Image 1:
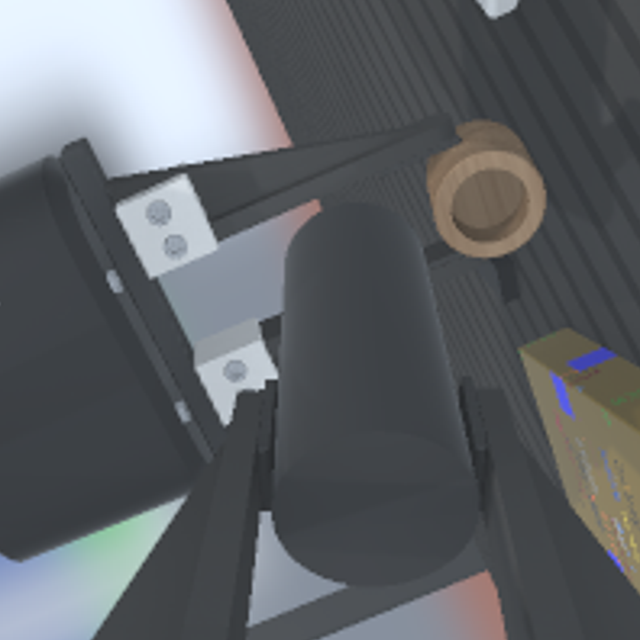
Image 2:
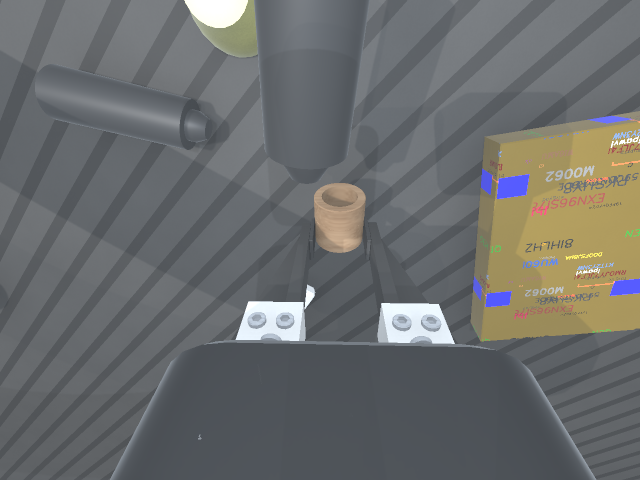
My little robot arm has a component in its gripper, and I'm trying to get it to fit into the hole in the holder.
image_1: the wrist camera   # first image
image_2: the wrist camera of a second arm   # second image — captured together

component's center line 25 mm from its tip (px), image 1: (358, 311)
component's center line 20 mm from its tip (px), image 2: (308, 112)

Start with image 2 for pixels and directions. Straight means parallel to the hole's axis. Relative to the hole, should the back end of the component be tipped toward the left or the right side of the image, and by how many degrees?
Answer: Toward the left side, 5 degrees

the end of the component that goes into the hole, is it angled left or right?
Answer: left

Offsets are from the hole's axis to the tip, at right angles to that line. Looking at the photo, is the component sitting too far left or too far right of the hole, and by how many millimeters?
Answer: Too far left, 12.6 mm

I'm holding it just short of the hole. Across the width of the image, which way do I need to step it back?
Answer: To the right.
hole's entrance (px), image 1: (490, 206)

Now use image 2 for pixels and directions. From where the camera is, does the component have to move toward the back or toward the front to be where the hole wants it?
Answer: back

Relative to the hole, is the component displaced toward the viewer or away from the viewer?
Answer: Toward the viewer
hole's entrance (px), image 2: (339, 196)
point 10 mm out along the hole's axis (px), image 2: (340, 176)
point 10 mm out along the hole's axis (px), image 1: (496, 223)
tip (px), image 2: (305, 175)
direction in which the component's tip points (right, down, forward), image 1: [0.03, -0.62, 0.79]
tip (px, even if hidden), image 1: (352, 245)
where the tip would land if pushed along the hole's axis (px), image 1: (351, 200)
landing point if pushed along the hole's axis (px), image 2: (309, 235)
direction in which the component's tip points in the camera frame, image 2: [-0.06, 0.74, 0.67]
